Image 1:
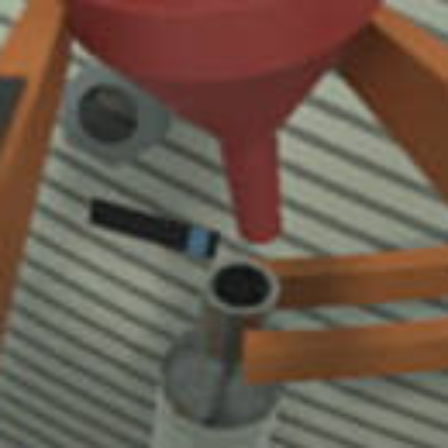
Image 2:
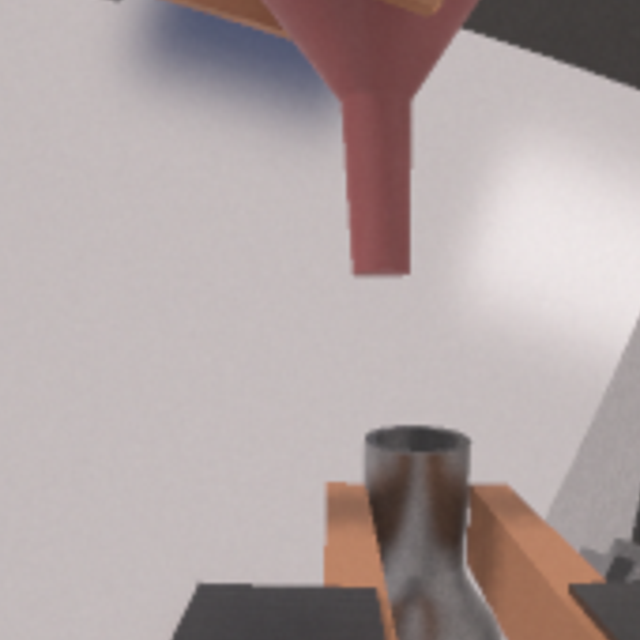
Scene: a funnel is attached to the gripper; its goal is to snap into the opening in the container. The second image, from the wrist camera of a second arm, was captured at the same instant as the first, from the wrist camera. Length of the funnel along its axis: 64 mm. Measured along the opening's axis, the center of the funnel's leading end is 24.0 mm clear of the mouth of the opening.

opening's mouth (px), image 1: [241, 285]
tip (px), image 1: [259, 229]
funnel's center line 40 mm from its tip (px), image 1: [236, 58]
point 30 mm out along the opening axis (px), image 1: [259, 184]
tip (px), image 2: [381, 273]
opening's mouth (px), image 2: [417, 438]
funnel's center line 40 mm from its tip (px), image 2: [373, 10]
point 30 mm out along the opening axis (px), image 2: [424, 232]
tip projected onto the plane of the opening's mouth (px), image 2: [377, 439]
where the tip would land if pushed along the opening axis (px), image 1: [244, 307]
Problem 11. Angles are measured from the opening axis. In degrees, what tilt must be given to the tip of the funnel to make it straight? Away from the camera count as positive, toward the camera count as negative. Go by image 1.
-4°
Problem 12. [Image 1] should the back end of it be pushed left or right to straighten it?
right
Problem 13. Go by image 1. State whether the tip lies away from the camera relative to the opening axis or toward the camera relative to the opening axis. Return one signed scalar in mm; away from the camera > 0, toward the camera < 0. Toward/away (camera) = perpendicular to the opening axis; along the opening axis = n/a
-6
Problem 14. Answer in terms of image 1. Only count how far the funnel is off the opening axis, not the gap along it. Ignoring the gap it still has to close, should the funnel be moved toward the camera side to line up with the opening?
No
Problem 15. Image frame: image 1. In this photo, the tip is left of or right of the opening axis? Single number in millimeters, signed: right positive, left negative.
1
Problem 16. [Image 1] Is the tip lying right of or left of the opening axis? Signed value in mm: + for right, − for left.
1
